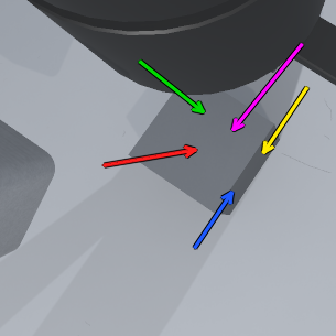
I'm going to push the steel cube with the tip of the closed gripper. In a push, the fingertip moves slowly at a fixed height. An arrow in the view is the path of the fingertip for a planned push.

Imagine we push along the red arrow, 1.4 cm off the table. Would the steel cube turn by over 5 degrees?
No
